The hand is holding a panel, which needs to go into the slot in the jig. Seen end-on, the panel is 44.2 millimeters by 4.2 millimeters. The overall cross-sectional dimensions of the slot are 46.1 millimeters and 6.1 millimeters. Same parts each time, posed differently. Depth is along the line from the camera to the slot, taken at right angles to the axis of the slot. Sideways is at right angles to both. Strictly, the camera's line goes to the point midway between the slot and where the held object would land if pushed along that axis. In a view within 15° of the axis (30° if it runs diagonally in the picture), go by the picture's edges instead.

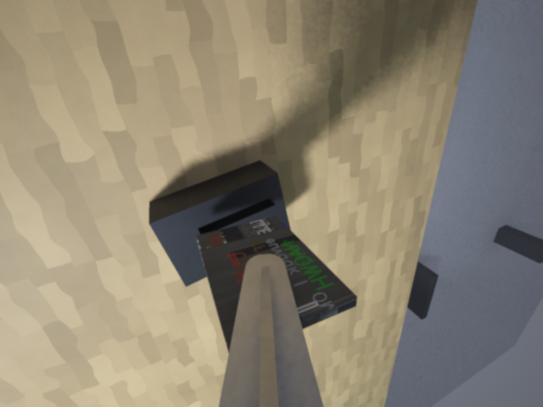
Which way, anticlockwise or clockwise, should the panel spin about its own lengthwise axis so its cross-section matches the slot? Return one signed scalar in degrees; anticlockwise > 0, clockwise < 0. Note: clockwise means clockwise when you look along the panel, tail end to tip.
11.6

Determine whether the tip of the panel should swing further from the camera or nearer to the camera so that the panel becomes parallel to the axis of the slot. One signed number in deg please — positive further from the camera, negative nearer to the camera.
-2.3

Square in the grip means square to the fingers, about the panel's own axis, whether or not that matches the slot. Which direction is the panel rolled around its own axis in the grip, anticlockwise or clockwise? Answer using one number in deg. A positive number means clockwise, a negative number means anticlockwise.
0.1

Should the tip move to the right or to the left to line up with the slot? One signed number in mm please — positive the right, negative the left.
3.4
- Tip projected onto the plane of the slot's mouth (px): (233, 219)

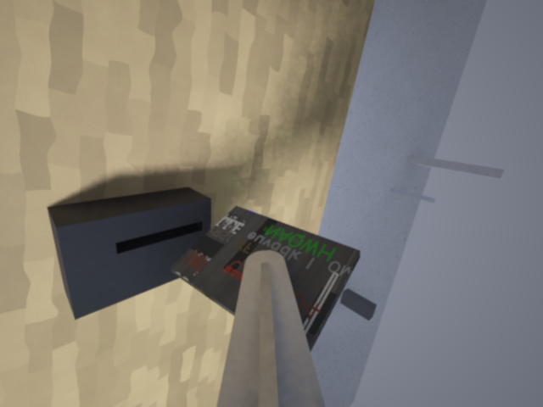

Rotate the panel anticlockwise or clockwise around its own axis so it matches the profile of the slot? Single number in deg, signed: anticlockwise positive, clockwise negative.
-26.1

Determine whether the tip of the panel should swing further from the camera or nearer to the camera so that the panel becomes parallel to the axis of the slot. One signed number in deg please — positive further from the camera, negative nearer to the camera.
4.6

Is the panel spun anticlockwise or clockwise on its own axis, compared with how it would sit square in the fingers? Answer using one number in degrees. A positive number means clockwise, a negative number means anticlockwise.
-16.2

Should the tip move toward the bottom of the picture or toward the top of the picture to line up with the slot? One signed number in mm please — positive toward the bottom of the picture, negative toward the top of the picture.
12.7
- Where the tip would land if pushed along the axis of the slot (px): (180, 217)

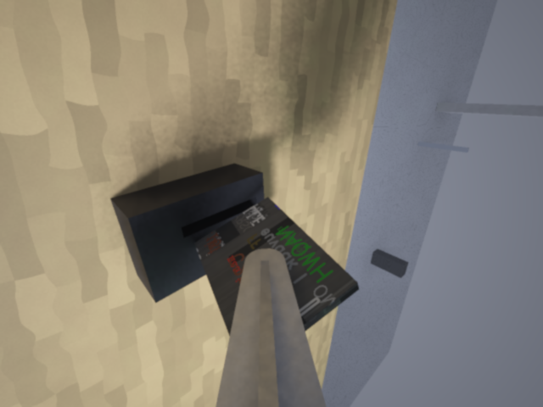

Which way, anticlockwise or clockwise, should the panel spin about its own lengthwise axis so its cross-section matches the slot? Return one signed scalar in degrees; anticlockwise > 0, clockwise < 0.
-21.8

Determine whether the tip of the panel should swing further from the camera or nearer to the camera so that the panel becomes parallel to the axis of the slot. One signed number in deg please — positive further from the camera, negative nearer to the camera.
-8.2

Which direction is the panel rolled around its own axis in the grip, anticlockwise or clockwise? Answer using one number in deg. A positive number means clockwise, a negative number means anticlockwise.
-21.2

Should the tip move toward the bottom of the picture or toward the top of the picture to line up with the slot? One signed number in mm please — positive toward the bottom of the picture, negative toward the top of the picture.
0.0
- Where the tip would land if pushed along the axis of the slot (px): (226, 217)

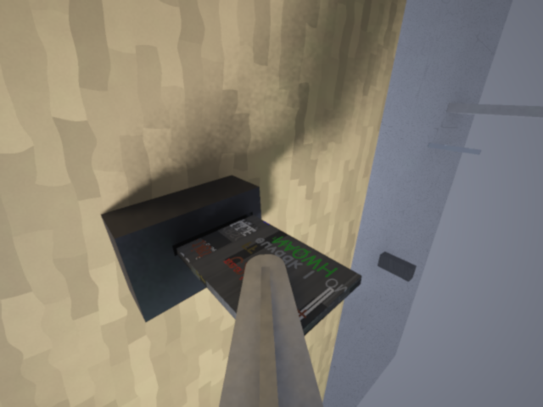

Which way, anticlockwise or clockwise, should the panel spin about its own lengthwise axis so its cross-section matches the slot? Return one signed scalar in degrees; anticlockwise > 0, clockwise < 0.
0.0

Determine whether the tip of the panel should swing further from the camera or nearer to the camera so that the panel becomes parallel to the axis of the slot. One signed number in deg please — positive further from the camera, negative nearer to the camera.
0.0

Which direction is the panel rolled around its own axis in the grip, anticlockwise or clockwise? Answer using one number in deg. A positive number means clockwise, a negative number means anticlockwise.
0.0

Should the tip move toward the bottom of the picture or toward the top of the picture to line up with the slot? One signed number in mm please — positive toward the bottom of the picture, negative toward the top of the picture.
0.0
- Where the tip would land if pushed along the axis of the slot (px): (217, 231)

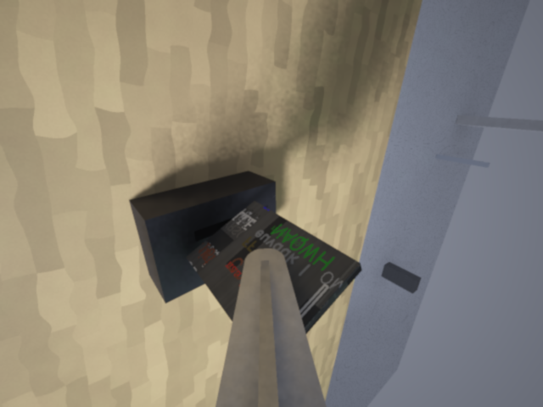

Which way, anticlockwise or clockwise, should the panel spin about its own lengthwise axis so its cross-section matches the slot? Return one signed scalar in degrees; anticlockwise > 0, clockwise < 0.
-24.7

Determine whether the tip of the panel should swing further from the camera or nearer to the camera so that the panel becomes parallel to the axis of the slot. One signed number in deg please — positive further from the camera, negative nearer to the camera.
-2.0

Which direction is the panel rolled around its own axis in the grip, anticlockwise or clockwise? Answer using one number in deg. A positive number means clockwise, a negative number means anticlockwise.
-22.6

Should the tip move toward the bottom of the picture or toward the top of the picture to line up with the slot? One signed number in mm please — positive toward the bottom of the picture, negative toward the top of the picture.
-6.8
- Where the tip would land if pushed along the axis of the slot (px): (220, 227)

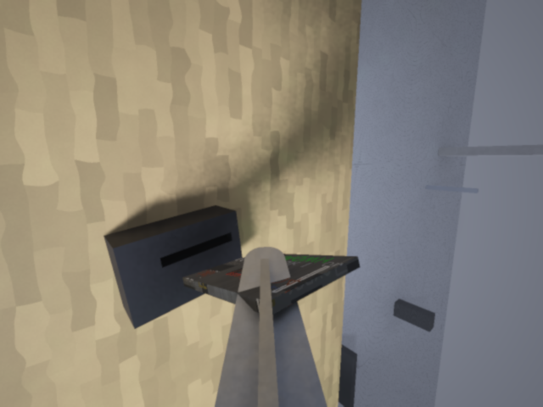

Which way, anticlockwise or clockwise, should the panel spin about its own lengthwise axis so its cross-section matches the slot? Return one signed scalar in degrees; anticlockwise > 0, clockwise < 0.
5.8

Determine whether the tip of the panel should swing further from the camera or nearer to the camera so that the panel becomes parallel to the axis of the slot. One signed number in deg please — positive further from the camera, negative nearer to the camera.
-11.5

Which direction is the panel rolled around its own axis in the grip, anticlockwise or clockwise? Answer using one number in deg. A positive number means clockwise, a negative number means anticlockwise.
11.7

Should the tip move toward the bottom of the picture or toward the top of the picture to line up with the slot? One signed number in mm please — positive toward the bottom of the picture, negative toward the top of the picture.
-1.8
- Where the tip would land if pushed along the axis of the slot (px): (200, 252)

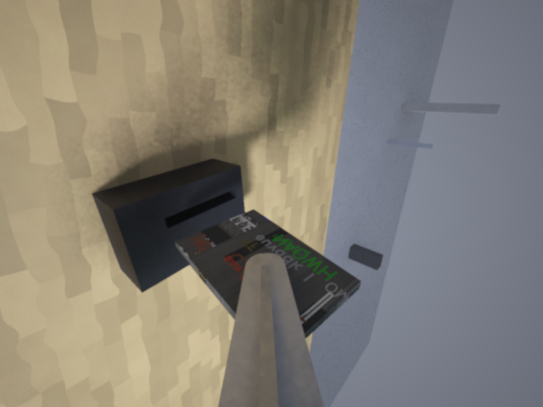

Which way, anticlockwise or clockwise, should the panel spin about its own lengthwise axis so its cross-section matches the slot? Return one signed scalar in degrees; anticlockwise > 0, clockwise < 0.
0.0

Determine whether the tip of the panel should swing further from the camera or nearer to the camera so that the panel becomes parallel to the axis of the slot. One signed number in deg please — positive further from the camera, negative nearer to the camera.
-1.3

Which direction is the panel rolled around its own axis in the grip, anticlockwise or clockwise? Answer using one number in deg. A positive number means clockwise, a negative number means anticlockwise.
0.4

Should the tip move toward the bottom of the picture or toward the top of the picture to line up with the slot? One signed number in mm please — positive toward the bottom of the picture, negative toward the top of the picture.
-6.2
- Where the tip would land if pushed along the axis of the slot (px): (196, 215)

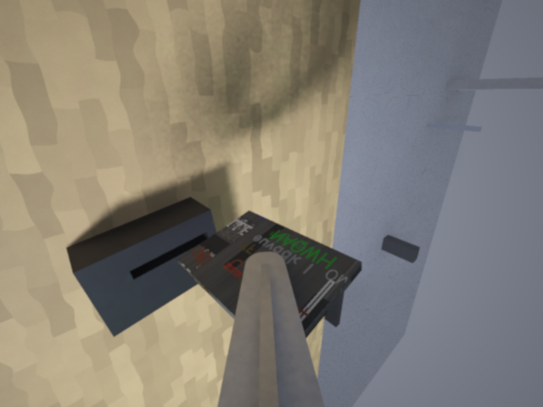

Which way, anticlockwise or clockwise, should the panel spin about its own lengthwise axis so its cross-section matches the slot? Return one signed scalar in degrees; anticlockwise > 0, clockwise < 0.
-6.4

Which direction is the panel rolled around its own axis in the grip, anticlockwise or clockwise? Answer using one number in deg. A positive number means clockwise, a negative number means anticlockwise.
-10.7

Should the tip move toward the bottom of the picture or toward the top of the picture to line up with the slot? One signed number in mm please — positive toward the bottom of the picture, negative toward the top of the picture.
22.1
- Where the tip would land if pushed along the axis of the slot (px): (191, 216)
